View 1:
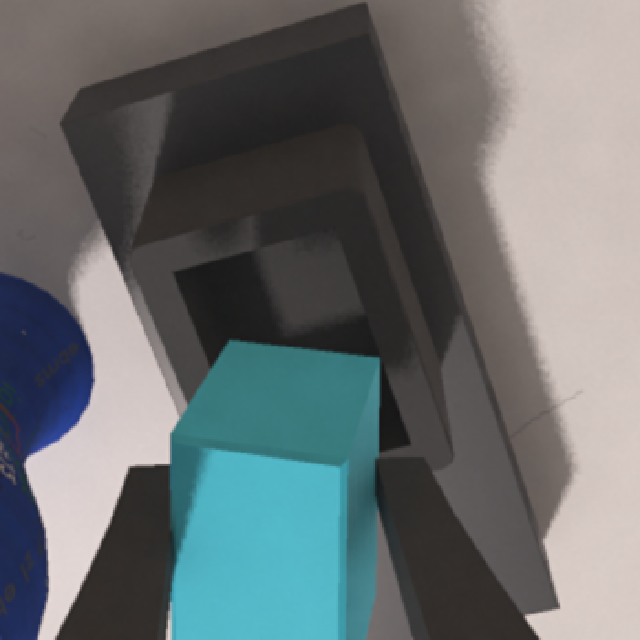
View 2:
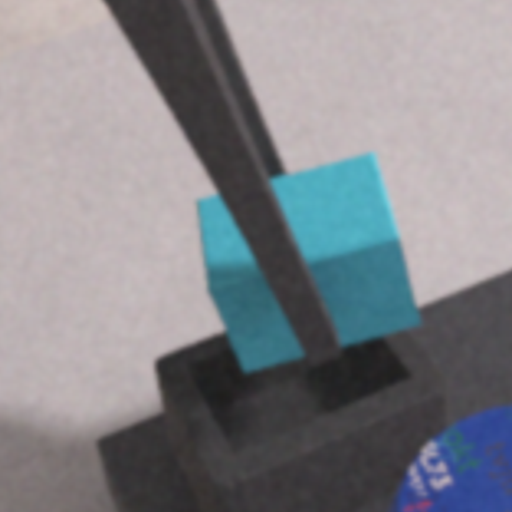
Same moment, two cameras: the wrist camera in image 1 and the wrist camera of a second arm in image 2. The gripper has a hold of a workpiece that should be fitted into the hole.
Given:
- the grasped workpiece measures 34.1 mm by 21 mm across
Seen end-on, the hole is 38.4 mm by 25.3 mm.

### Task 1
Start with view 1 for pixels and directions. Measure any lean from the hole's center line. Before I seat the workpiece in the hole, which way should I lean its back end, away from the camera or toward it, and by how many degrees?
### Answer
Away from the camera, by 9 degrees.
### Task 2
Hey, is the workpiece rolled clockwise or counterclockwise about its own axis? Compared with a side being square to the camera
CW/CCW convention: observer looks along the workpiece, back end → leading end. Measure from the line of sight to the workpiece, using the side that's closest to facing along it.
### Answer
counterclockwise
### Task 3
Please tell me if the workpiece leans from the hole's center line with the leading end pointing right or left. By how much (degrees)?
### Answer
11° right
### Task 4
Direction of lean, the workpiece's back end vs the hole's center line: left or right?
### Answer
left
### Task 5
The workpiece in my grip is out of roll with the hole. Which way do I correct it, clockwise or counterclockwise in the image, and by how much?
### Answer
Counterclockwise, by 18°.
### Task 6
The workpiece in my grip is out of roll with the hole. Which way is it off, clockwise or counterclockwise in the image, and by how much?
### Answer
Clockwise, by 18°.
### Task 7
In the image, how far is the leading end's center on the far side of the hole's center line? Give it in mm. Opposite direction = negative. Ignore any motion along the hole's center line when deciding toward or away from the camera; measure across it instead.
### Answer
6.4
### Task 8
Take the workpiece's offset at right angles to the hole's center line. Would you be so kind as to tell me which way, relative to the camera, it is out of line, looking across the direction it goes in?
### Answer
Away from the camera
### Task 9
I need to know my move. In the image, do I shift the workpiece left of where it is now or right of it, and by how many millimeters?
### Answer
Left of it, 2.0 mm
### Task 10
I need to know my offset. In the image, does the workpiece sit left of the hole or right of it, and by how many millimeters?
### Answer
Right of it, 2.0 mm
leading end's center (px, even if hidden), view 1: (303, 463)
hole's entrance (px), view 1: (293, 359)
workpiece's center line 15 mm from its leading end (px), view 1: (279, 525)
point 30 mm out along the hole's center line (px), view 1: (287, 502)
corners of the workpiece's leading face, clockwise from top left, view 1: (236, 343), (374, 360), (371, 584), (235, 561)
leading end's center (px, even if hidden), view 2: (323, 305)
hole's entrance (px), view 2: (297, 371)
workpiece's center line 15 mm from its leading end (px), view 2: (307, 259)
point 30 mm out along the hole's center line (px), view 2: (285, 256)
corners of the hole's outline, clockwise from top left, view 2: (185, 366), (353, 299), (413, 376), (233, 454)
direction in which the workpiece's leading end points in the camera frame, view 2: [0.20, 0.69, 0.70]
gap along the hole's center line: 14.8 mm
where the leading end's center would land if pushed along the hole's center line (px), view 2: (328, 360)
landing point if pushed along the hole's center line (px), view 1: (305, 397)
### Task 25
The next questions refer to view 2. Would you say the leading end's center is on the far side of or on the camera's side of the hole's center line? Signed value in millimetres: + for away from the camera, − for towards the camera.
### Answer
2.2
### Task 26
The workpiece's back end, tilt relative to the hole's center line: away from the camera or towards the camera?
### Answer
towards
